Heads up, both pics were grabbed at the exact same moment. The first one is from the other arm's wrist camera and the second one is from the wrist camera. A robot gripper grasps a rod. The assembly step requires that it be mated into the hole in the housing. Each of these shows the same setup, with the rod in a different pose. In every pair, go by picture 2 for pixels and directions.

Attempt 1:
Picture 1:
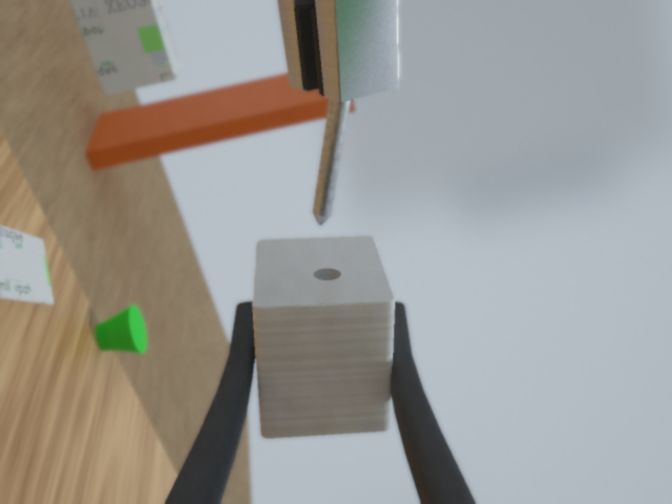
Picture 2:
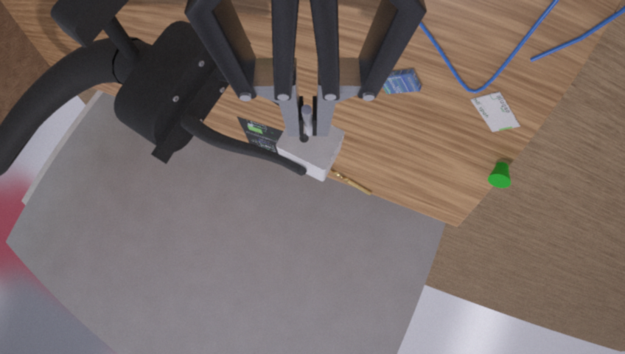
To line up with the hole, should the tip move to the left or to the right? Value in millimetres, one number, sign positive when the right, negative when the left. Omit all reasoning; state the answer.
-3.5
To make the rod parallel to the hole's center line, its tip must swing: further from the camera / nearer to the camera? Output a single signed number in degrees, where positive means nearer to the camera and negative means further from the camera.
10
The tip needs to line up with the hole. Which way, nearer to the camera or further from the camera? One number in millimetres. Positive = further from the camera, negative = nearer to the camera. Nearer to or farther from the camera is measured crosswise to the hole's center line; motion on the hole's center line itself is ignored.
0.6
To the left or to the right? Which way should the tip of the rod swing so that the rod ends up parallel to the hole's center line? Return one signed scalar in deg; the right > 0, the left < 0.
-1
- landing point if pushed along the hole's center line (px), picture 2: [309, 138]
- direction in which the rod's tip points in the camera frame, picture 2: [0.01, 0.04, 1.00]

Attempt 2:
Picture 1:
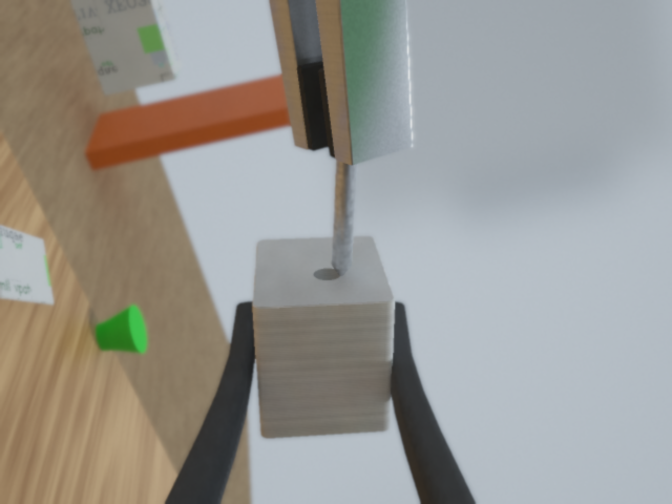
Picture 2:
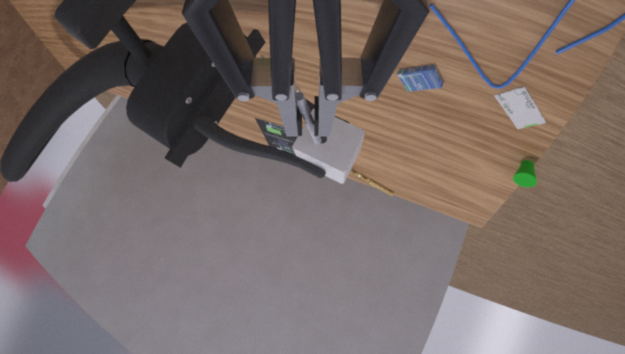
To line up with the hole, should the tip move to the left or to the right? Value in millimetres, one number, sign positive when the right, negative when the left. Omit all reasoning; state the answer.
2.4
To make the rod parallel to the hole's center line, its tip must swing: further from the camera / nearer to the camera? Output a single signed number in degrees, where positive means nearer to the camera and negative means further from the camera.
-1
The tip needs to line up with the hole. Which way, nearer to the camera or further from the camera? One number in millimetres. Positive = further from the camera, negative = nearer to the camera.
1.9
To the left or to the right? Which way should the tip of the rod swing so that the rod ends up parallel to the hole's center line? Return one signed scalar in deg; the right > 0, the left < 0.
-5
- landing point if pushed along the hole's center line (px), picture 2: [318, 142]
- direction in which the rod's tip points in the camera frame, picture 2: [0.15, 0.22, 0.96]

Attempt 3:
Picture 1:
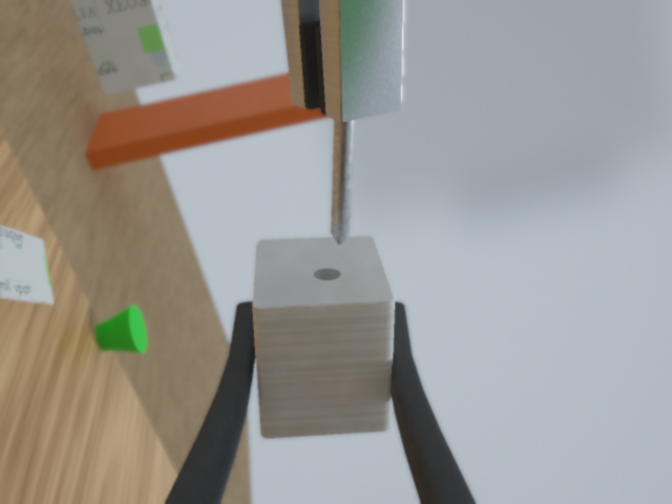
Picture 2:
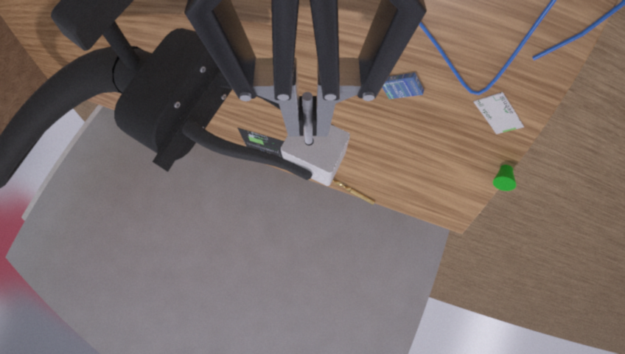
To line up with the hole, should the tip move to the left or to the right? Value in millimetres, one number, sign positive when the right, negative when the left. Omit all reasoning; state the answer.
0.2
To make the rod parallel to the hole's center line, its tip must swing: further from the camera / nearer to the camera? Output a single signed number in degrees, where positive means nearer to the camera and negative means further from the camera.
2
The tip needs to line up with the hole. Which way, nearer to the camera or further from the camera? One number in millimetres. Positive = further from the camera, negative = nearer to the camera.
3.2
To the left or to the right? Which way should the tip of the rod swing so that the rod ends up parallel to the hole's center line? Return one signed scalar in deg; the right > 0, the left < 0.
0
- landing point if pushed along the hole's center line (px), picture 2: [308, 145]
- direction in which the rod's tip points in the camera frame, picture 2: [0.00, 0.22, 0.98]

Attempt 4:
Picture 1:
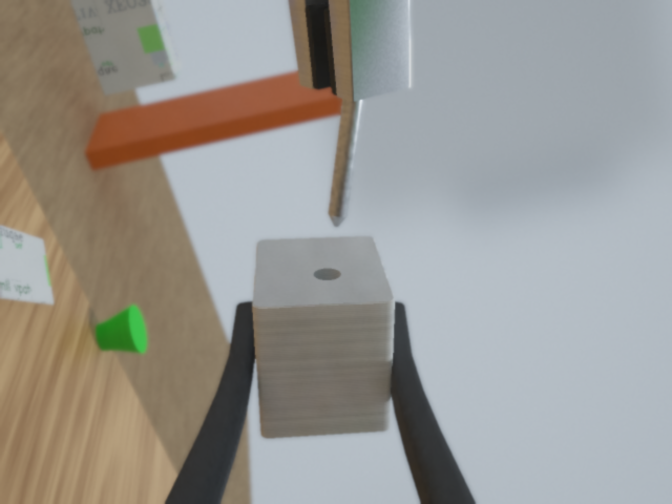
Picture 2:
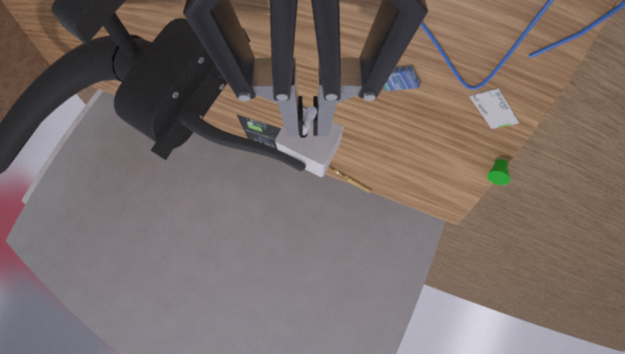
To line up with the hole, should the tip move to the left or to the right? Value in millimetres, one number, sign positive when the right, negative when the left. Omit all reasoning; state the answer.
-0.4
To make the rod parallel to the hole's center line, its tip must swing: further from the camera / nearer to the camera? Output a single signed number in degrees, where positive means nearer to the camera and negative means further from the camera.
12
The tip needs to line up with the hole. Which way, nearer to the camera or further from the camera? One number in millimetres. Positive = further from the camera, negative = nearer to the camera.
2.8
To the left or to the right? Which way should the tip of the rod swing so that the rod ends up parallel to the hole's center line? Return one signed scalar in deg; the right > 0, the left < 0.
4
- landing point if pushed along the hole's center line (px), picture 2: [304, 137]
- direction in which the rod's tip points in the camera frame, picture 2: [-0.08, 0.01, 1.00]
